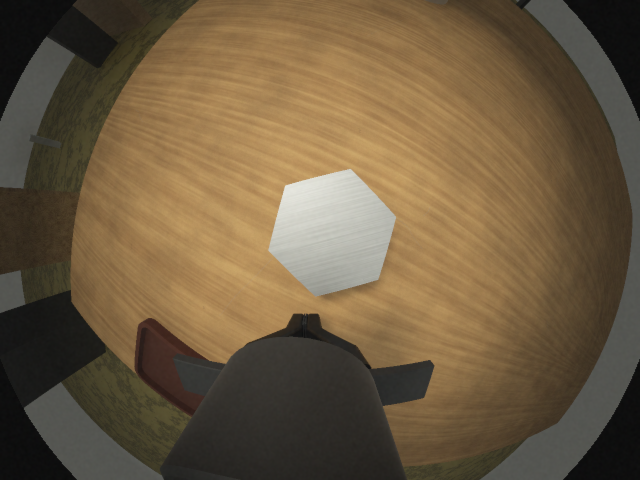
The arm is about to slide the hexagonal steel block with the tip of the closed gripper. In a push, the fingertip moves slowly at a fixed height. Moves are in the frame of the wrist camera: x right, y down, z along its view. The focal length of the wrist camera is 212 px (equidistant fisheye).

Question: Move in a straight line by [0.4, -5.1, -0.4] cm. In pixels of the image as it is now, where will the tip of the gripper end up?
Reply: [310, 257]

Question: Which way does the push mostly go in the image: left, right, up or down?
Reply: up

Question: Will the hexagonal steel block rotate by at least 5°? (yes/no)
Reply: yes
